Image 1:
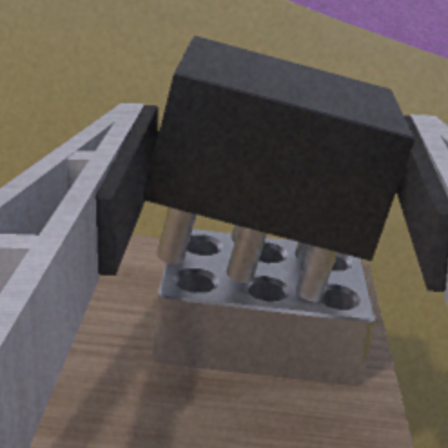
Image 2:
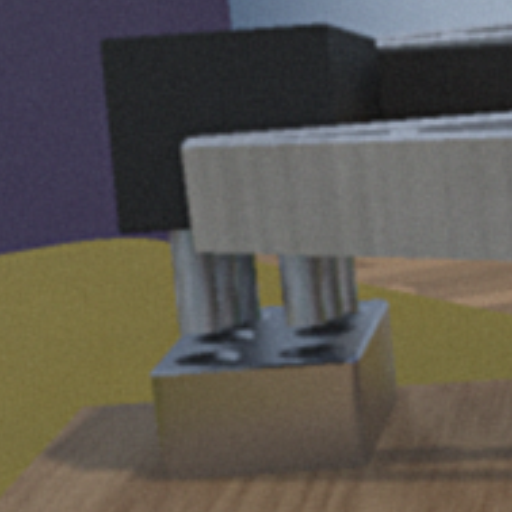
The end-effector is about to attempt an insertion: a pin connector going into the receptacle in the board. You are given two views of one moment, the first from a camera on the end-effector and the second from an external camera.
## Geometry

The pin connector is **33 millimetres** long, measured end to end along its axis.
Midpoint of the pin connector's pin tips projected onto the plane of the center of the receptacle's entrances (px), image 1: (240, 268)
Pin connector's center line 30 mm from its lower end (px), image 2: (248, 65)
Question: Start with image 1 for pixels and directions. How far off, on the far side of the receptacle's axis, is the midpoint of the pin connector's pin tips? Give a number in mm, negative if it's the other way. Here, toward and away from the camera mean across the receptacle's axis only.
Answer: -0.9
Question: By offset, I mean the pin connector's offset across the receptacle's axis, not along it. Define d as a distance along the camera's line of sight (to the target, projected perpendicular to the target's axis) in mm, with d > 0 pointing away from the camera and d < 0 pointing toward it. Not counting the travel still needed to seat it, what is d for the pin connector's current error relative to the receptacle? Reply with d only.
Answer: -0.9
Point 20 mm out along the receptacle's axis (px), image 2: (256, 167)
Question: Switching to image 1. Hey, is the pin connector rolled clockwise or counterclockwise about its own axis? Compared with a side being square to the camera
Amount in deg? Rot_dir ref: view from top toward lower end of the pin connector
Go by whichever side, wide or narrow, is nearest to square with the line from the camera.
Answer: Counterclockwise, 5.3°
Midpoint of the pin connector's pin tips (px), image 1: (241, 256)
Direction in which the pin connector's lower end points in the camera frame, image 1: [-0.26, 0.93, 0.26]
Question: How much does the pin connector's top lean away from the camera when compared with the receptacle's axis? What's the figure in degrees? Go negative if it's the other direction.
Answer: 0.9
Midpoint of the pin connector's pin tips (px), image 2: (272, 322)
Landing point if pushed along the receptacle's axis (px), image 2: (274, 341)
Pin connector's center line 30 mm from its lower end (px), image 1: (288, 99)
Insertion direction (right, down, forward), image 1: [-0.12, 0.95, 0.27]
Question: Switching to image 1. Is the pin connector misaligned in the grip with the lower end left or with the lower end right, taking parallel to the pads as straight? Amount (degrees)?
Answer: Left, 13.6°
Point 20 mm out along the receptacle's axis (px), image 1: (281, 165)
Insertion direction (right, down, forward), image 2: [0.06, 0.96, 0.26]
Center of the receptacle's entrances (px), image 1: (267, 269)
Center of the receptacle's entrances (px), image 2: (274, 333)
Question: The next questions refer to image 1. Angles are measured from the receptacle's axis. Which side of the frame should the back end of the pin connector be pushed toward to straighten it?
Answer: Left
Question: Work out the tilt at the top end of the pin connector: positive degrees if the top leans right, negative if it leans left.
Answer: +8.5°
